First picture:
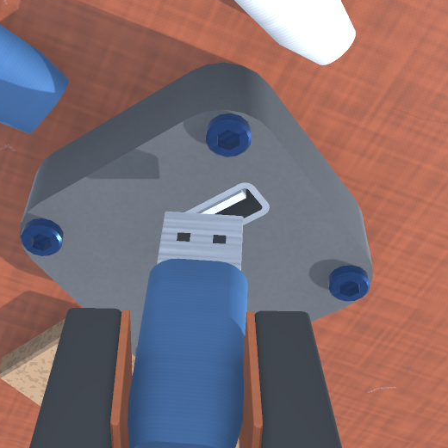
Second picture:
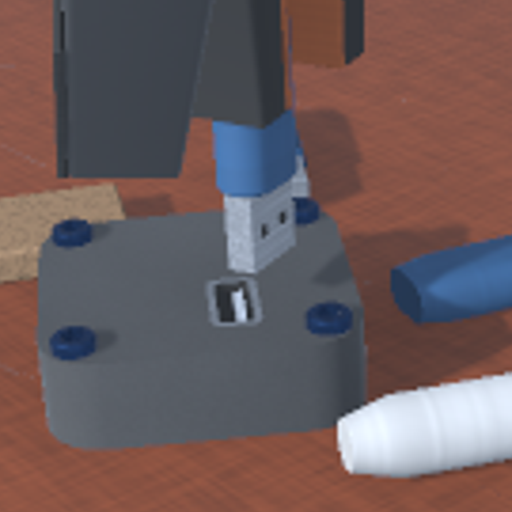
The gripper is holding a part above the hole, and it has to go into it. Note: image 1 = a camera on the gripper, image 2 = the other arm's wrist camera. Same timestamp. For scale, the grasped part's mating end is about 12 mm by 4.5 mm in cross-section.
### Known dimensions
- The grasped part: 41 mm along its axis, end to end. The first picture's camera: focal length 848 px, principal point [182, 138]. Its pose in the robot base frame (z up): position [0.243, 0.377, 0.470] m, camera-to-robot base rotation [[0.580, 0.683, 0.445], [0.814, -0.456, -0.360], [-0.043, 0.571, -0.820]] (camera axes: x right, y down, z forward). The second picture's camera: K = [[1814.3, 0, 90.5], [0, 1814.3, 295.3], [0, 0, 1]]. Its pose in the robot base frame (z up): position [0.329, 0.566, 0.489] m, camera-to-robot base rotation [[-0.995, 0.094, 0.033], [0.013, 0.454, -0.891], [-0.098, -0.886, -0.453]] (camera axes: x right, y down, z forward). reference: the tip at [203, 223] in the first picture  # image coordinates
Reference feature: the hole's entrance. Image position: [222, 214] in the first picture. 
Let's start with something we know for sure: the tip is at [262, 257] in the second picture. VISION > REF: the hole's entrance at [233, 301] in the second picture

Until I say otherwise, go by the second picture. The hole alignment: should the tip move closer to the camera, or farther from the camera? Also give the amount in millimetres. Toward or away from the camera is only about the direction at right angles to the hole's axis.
0.5 mm closer
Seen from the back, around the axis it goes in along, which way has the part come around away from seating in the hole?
Clockwise
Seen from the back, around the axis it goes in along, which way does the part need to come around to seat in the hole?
Counterclockwise
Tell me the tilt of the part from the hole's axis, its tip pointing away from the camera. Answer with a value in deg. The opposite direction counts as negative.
-3.0
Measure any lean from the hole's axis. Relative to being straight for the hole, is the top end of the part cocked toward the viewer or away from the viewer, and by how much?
Away from the viewer, 3.0°
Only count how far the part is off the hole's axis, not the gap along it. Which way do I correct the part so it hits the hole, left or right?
left
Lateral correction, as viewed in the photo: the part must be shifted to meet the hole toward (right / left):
Left
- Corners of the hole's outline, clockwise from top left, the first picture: [180, 220], [246, 186], [264, 208], [199, 240]
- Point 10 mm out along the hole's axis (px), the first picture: [221, 256]
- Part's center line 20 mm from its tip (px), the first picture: [193, 322]
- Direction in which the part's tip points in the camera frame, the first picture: [0.09, -0.59, 0.80]
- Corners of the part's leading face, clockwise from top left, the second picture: [228, 270], [269, 240], [296, 245], [255, 275]
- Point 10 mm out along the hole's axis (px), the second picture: [229, 241]
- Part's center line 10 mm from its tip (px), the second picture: [258, 194]
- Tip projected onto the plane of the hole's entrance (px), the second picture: [265, 298]
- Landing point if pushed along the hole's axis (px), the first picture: [204, 196]
